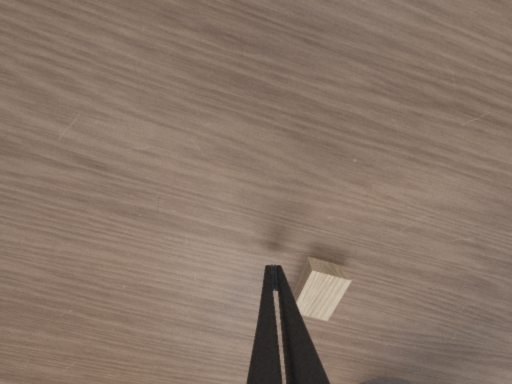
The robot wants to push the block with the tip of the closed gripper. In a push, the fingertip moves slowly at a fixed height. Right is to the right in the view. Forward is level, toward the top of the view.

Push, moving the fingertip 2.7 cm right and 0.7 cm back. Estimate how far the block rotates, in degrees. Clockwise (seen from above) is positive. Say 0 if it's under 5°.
24

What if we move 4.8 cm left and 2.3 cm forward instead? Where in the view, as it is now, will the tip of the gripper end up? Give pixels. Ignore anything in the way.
(194, 235)

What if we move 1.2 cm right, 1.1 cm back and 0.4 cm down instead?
(290, 276)
